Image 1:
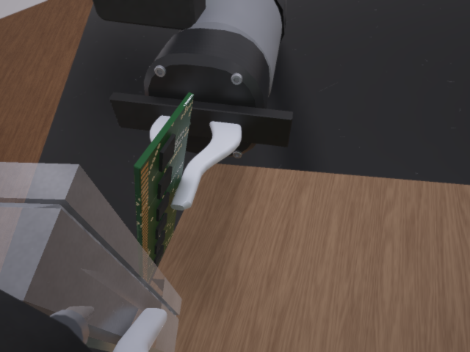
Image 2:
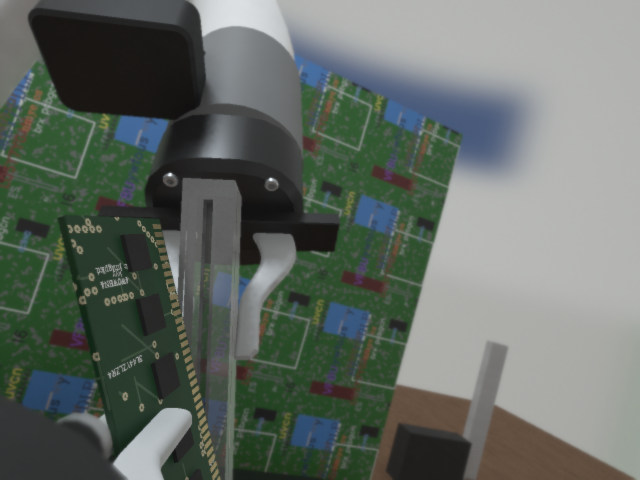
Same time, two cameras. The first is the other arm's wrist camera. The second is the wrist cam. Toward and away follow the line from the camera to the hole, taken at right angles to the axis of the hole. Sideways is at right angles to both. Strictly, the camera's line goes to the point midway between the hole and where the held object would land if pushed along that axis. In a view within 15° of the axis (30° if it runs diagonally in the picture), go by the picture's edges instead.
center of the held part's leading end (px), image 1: (139, 250)
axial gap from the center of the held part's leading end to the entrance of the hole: 5.5 mm

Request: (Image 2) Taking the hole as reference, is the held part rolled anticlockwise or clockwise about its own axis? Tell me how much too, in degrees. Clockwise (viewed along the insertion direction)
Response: anticlockwise, 14 degrees

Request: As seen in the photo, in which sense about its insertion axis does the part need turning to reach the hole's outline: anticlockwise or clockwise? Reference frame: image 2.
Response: clockwise
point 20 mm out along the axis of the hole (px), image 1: (144, 205)
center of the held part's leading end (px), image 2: (197, 391)
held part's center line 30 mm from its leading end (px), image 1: (176, 186)
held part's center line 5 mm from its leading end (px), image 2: (188, 399)
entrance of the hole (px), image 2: (201, 365)

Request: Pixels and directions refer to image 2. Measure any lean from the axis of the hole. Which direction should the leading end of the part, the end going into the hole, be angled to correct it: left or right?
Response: left
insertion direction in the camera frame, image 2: [-0.15, 0.10, 0.98]
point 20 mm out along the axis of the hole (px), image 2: (186, 381)
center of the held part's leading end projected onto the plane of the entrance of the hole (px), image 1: (136, 266)
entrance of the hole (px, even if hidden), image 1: (130, 261)

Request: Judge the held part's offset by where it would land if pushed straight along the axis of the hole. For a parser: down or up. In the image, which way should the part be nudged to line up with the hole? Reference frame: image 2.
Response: up

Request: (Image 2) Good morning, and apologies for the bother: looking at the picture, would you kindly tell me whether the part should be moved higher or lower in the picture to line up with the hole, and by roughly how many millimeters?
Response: Higher, by 5.6 mm

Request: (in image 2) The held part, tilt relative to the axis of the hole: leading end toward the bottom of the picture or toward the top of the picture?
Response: up
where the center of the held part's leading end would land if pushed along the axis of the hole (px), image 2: (201, 386)
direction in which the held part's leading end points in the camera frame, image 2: [0.10, -0.05, 0.99]

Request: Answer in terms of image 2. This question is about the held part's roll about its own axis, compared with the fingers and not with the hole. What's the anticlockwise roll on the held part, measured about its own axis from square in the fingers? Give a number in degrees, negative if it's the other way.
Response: 14
